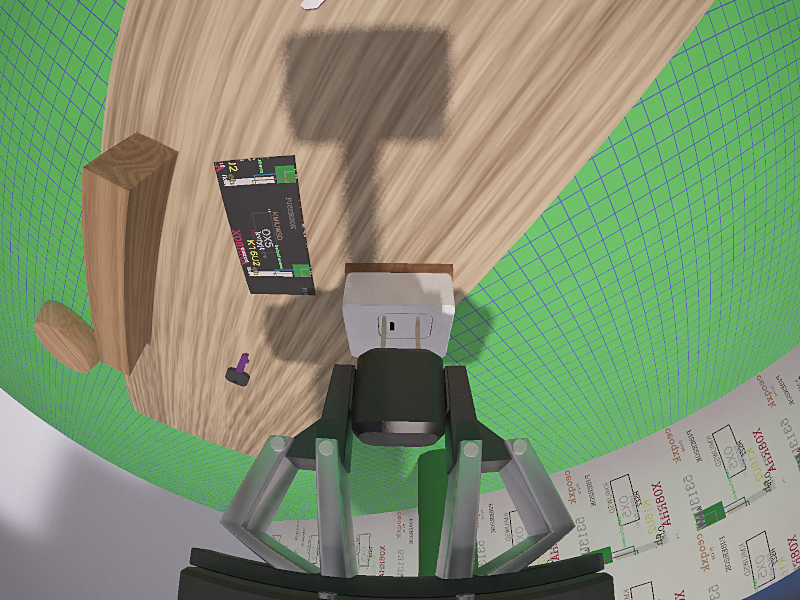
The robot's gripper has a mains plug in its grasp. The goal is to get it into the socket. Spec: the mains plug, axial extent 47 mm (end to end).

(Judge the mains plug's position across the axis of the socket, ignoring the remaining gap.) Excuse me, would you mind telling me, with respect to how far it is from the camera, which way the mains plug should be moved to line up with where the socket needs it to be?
Farther from the camera

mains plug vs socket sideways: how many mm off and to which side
2 mm, left

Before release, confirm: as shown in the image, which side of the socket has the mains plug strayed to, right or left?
Left
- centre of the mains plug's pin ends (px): (400, 320)
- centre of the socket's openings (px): (405, 326)
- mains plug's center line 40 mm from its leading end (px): (398, 419)
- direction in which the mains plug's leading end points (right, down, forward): [0.02, -0.78, 0.63]
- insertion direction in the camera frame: [0.01, -0.75, 0.66]
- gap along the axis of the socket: 22 mm
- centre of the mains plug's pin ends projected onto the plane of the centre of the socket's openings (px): (401, 280)
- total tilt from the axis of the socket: 2.1 deg
